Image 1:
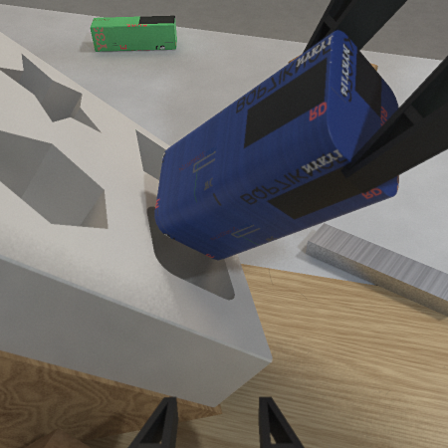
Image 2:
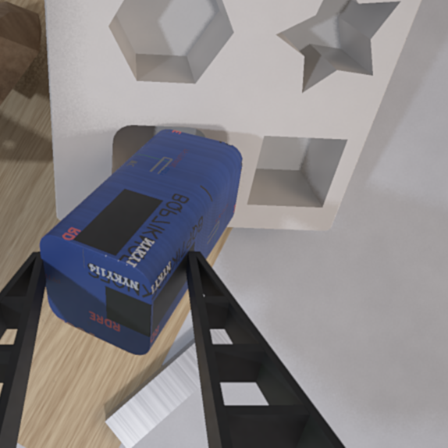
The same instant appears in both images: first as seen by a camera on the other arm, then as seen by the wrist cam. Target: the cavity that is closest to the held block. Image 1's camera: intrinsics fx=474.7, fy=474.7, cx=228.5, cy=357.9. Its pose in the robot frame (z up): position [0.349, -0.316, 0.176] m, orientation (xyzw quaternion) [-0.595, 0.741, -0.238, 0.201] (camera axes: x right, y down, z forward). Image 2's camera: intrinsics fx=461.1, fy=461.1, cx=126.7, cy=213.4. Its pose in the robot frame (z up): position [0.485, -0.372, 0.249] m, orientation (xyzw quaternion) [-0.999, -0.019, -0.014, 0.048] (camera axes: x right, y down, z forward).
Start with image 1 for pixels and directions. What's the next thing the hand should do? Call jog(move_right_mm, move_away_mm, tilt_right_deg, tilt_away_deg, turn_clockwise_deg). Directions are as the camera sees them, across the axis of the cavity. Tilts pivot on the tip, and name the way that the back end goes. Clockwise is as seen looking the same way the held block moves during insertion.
jog(11.2, -10.8, -16, 25, 3)

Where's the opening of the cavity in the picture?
(191, 253)

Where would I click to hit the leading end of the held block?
(196, 205)

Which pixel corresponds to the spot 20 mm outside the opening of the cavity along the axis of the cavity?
(222, 219)

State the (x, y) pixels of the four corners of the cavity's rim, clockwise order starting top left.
(144, 200), (219, 241), (238, 305), (156, 267)

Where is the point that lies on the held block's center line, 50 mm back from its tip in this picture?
(289, 157)

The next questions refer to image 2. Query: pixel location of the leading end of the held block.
(194, 176)

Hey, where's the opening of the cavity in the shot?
(157, 167)

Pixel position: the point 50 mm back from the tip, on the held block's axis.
(140, 242)

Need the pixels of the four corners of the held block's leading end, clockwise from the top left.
(155, 125), (245, 146), (232, 226), (152, 201)

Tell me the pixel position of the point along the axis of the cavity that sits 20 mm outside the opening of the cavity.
(159, 192)

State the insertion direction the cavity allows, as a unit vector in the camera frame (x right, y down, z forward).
[0.00, -0.60, 0.80]

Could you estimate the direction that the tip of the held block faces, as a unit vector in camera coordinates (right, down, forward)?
[0.49, -0.52, 0.70]

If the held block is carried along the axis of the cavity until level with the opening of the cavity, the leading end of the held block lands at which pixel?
(191, 161)

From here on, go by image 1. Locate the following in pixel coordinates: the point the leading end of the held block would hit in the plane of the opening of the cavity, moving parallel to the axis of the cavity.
(179, 226)

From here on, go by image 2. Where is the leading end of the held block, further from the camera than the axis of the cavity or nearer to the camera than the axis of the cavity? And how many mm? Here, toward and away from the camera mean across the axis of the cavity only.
0 mm

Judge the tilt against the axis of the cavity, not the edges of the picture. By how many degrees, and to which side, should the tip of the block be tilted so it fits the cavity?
29° to the left

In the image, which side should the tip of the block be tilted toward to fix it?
Left
